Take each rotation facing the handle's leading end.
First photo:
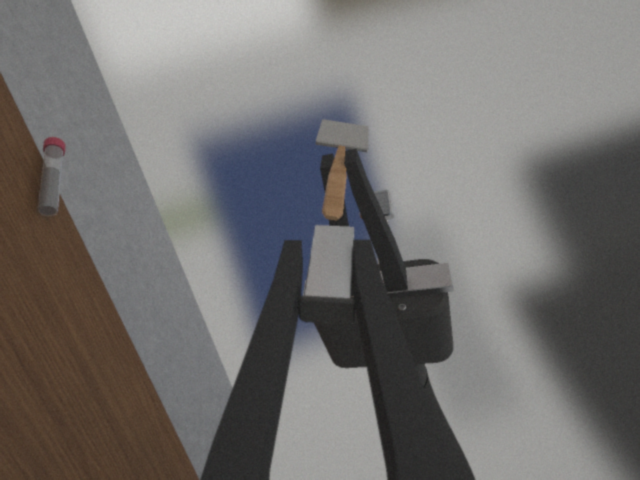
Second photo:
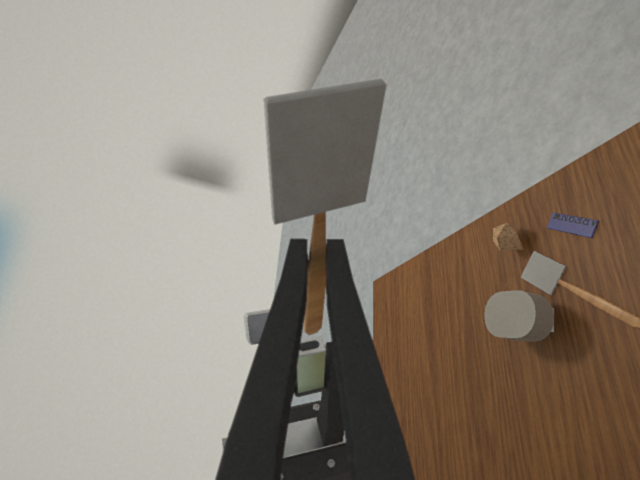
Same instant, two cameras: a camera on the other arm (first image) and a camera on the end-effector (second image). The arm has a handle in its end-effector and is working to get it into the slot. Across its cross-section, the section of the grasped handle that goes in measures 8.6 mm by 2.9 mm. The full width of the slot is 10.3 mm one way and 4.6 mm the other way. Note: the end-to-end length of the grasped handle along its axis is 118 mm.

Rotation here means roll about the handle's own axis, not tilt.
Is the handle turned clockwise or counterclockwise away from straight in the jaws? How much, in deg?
clockwise, 21.8 degrees
